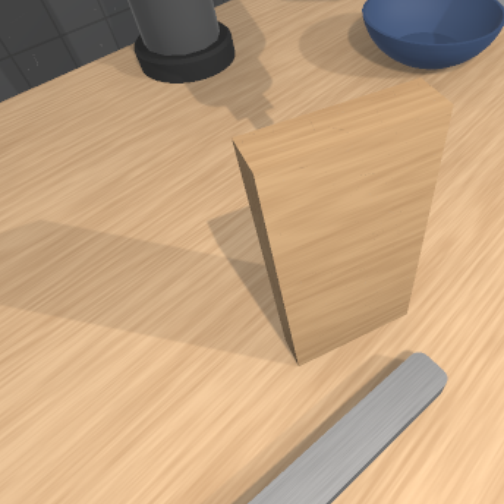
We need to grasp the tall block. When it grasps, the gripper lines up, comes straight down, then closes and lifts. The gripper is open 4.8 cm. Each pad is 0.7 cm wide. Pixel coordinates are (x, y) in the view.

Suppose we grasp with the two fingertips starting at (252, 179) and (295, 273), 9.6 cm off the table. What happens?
It's held firmly, and lifts cleanly.
